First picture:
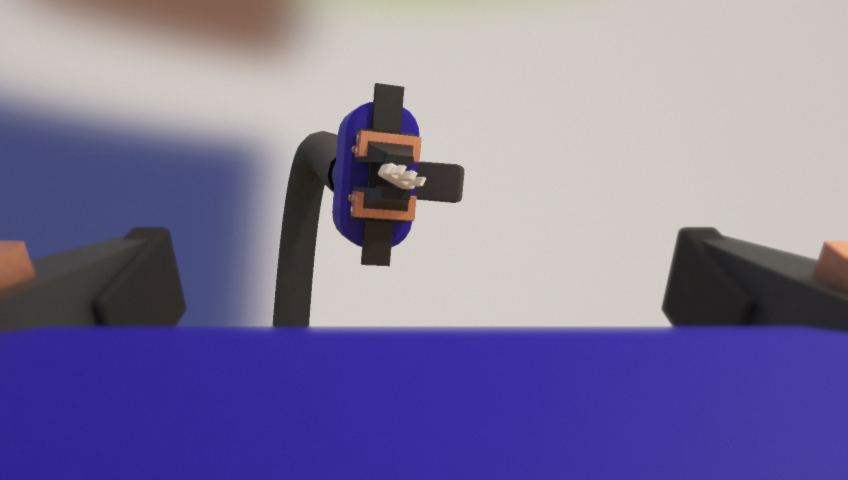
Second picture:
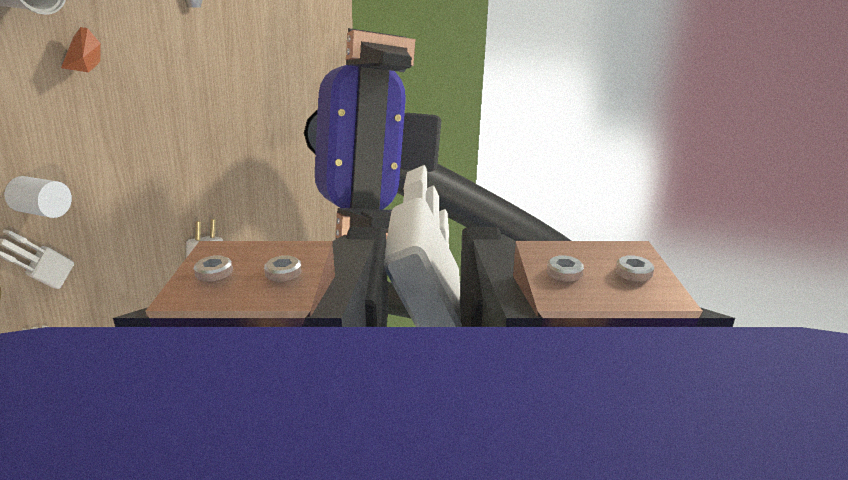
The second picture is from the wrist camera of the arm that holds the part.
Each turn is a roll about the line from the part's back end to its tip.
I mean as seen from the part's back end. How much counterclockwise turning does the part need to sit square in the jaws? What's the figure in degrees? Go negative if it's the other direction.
-24
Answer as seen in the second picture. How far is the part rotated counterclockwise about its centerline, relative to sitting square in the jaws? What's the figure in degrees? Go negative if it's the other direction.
+24
